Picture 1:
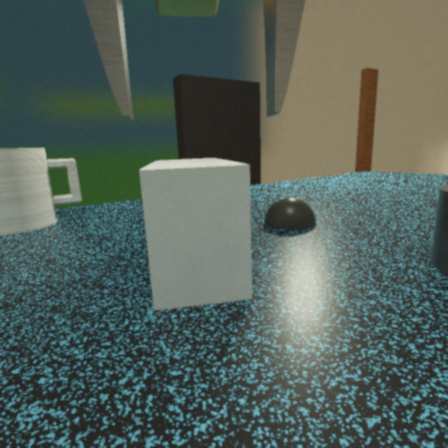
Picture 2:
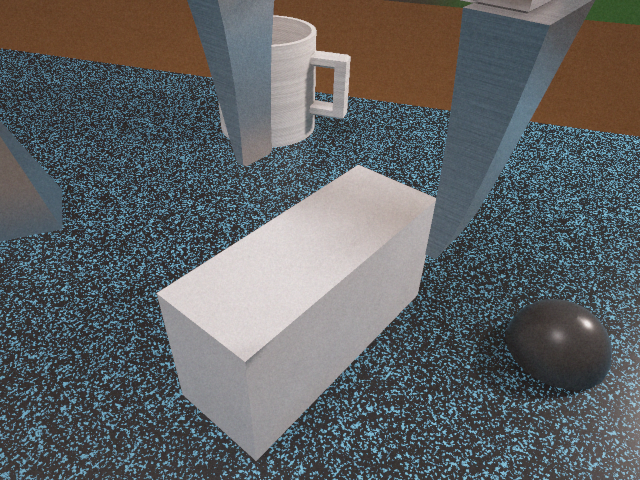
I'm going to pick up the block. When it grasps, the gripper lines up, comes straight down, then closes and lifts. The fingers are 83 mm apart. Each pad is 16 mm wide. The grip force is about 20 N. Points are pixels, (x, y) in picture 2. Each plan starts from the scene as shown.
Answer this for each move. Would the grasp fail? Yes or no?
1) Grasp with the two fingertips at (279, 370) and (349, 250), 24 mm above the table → Yes
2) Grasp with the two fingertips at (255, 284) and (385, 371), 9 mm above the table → No
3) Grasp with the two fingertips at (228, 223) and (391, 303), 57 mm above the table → No
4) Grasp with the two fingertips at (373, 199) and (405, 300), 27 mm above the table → Yes
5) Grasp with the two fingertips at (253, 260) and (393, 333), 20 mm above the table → No
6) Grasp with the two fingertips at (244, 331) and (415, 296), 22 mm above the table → Yes
